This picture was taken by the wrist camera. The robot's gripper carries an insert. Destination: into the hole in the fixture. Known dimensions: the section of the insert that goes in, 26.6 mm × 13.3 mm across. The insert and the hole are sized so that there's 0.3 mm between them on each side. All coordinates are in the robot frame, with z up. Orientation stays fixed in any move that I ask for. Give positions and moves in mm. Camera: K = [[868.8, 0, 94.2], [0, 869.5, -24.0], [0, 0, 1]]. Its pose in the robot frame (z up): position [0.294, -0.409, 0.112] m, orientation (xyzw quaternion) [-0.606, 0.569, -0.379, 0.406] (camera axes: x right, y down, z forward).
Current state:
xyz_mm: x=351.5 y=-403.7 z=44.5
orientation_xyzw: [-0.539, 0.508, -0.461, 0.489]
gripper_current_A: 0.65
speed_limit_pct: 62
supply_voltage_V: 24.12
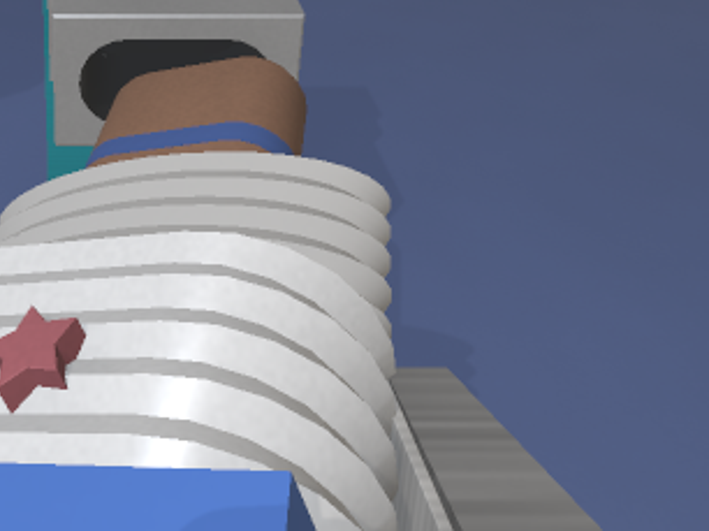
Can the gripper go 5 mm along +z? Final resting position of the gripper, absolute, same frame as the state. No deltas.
x=351.5 y=-403.7 z=49.5
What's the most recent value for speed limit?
62%
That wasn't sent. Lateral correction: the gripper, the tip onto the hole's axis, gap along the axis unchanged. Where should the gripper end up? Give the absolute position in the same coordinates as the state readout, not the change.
x=351.3 y=-399.7 z=44.9
